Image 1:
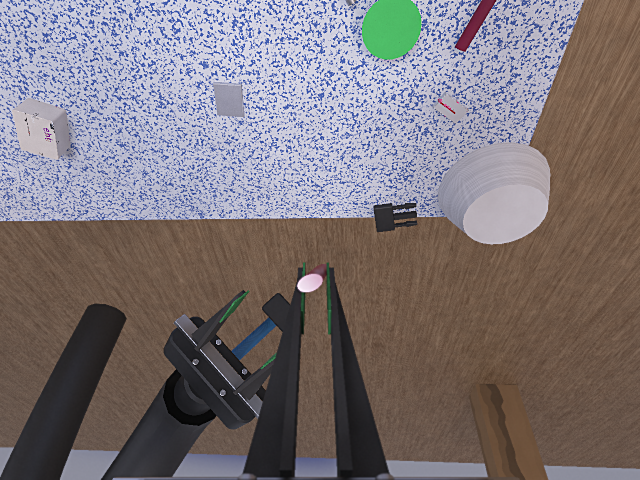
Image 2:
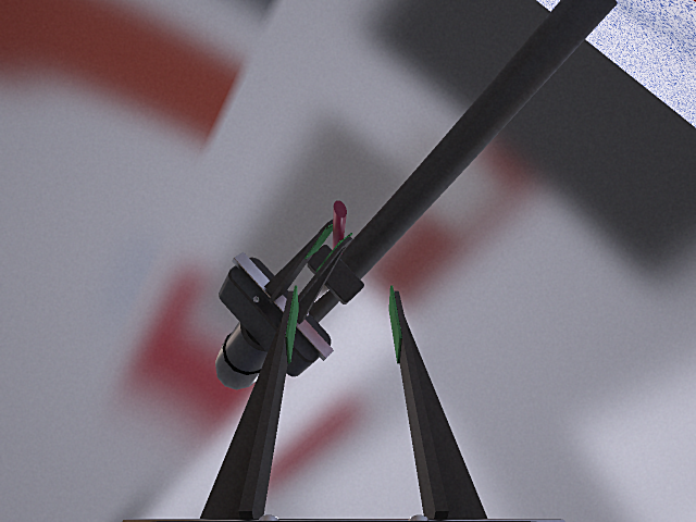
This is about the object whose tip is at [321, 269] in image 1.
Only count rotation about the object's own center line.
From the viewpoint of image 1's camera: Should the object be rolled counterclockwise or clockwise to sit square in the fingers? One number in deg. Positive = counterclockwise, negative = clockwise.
-22
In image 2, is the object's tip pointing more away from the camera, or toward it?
Toward
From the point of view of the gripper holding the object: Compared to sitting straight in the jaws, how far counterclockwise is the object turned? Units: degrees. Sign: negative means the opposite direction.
22
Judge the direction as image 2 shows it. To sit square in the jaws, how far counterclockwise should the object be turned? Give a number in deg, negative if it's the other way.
22
